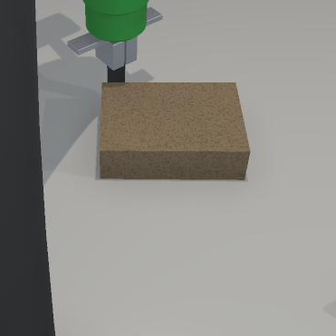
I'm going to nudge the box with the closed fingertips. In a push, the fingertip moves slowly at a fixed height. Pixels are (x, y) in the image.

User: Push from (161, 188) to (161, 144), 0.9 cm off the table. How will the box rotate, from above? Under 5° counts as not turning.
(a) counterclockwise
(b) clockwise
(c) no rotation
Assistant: b
